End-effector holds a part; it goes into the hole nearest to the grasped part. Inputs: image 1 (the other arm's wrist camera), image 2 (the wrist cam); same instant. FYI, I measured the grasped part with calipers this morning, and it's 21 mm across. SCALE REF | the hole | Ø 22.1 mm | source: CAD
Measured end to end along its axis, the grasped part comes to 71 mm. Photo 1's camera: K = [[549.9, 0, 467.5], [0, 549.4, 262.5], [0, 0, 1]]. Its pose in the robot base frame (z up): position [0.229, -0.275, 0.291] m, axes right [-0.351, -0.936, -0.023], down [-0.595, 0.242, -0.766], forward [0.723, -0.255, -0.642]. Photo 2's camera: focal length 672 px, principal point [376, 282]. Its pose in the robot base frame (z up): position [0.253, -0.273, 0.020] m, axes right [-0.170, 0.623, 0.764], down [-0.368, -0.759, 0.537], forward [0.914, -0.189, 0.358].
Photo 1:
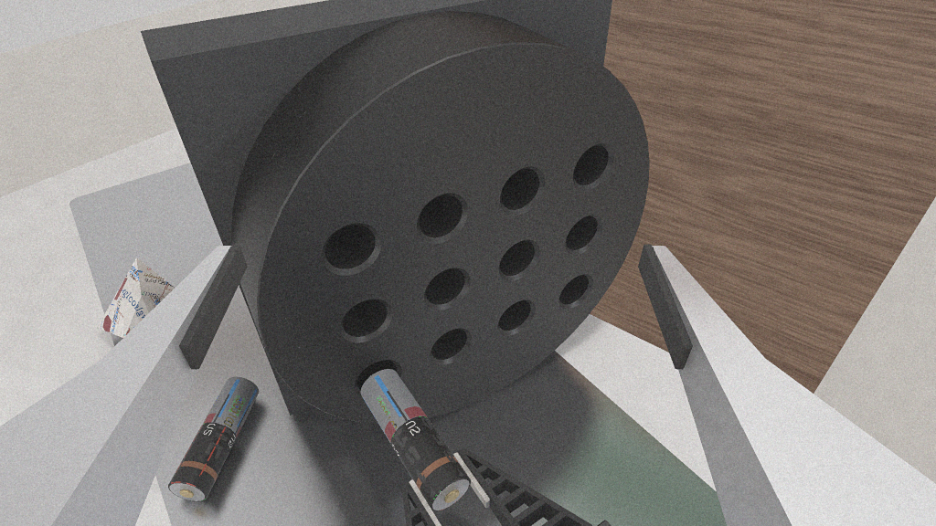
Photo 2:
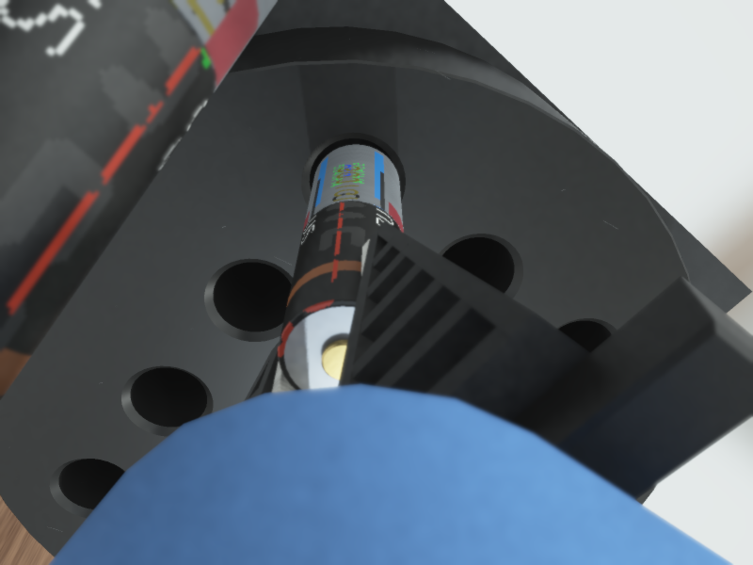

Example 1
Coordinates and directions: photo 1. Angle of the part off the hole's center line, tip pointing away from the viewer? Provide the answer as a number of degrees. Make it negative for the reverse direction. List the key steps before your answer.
If it were straight, the part would be seen about 52° from end-on
It's seen about 55° from end-on
Its tail end leans 55 - 52 = 3° away from the viewer, so its tip points toward the viewer
=> -3
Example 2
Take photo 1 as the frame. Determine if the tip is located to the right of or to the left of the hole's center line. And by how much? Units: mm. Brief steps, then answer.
Tip at [379, 383], hole at [378, 378]
Gap along the axis ≈ 3.1 mm
Pushed straight in, it lands at [376, 379]
Its miss has a component of 1.9 px to the left
Scale that way ≈ 1.98 px/mm
Offset = 1.9 / 1.98 = 1.0 mm
=> 1.0 mm left
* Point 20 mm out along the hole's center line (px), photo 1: [394, 406]
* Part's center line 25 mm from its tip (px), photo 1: [402, 419]
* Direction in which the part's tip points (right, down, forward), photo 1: [-0.55, -0.55, 0.62]
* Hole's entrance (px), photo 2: [353, 183]
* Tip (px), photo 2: [356, 185]
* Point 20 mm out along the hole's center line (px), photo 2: [357, 215]
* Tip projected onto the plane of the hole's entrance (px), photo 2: [356, 180]
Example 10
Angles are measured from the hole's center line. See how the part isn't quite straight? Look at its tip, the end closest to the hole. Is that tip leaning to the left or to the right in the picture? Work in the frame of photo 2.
Right
